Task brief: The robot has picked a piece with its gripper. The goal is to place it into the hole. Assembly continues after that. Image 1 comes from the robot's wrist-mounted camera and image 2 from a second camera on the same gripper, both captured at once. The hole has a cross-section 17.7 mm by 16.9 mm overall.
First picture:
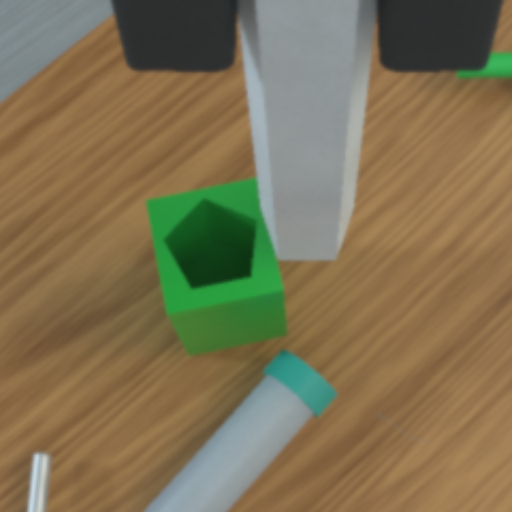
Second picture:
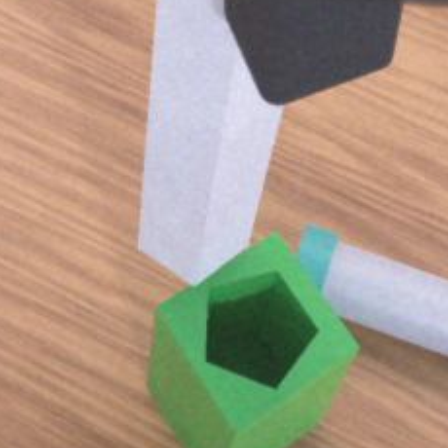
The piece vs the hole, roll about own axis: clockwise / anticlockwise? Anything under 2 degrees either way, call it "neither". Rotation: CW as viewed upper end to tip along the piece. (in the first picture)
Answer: clockwise

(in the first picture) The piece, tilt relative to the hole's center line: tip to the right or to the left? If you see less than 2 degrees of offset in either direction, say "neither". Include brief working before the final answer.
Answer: Tip at [307, 223]
50 mm back along its center line: [307, 115]
If it were straight, that would be at [307, 115]
The difference has a component of 0.0 px to the right
At about 7.06 px/mm, that's 0.0 / 7.06 = 0.0 mm
Its upper end leans asin(0.0 / 50) = 0° that way
Final answer: neither

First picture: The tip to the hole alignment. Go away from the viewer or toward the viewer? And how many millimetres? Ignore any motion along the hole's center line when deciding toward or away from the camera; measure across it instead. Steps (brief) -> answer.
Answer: The first picture: tip at [307, 223], hole at [213, 244]
The second picture: tip at [192, 231], hole at [257, 327]
Let g be the gap along the axis, d the offset away from the first picture's camera, and s the offset to the right in the first picture
s ≈ 17.5 mm
In the first picture it looks -0.8 mm out along the axis: 0.3 g + 0.94 d - 0.14 s = -0.8
In the second picture it looks 10.1 mm out along the axis: 0.34 g - 0.69 d + 0.64 s = 10.1
Solving: g = 0.2 mm, d = 1.7 mm
Final answer: 1.7 mm toward

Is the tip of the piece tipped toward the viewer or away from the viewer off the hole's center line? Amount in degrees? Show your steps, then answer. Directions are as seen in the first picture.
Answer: If it were straight, the piece would be seen about 18° from end-on
It's seen about 18° from end-on
Its upper end leans 18 - 18 = 0°
Final answer: 0 degrees
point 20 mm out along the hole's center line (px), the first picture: [203, 209]
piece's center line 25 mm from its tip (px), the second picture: [203, 159]
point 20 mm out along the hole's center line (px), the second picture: [272, 276]
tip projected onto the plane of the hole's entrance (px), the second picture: [192, 232]
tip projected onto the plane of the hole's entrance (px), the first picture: [307, 223]

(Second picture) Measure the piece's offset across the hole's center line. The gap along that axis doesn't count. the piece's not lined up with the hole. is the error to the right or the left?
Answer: to the left

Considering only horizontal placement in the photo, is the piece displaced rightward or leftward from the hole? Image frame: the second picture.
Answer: It's displaced leftward.

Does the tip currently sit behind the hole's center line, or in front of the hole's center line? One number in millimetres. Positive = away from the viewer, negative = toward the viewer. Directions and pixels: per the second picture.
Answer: 12.0

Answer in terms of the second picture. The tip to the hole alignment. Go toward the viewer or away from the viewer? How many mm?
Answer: 12.0 mm toward
